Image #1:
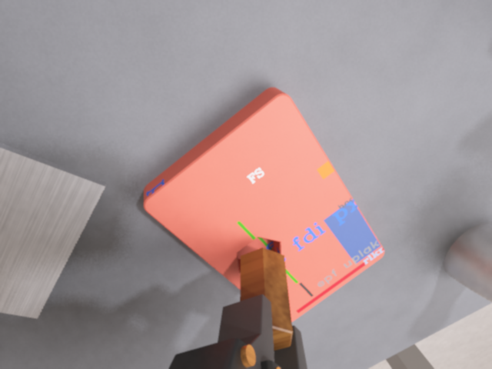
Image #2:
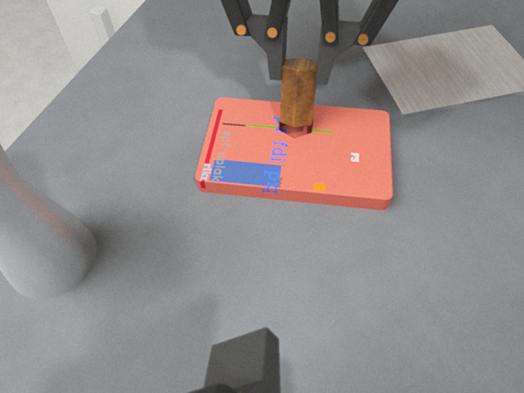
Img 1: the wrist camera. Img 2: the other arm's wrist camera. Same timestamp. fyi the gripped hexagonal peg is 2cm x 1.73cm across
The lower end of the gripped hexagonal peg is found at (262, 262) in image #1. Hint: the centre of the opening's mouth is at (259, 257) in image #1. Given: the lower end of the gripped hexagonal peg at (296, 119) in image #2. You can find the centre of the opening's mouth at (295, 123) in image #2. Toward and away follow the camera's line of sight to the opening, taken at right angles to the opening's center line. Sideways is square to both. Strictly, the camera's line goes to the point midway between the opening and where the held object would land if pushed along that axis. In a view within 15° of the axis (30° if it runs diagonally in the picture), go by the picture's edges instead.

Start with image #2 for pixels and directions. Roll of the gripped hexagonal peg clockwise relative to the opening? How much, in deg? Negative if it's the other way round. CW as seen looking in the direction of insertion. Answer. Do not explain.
+3

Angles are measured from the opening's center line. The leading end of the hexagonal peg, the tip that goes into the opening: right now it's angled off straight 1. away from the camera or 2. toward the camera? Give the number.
2

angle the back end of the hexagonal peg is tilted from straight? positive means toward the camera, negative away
-19°

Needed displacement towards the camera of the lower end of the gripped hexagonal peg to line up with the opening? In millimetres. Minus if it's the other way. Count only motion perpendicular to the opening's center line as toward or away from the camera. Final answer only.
0.0

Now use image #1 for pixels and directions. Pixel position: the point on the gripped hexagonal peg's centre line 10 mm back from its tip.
(263, 283)

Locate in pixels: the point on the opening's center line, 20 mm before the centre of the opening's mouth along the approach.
(276, 293)

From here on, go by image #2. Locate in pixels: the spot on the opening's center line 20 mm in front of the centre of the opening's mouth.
(297, 96)

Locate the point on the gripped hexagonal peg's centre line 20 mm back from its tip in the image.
(299, 85)

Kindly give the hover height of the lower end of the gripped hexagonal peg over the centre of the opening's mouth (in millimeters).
3.2 mm

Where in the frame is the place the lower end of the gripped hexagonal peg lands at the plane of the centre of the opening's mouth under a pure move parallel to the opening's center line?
(296, 123)

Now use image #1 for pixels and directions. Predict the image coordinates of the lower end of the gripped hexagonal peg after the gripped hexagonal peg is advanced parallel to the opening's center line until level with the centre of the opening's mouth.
(259, 257)

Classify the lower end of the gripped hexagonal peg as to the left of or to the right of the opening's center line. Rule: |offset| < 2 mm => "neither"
neither

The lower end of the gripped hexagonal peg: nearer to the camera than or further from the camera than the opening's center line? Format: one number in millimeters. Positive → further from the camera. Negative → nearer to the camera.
-0.1
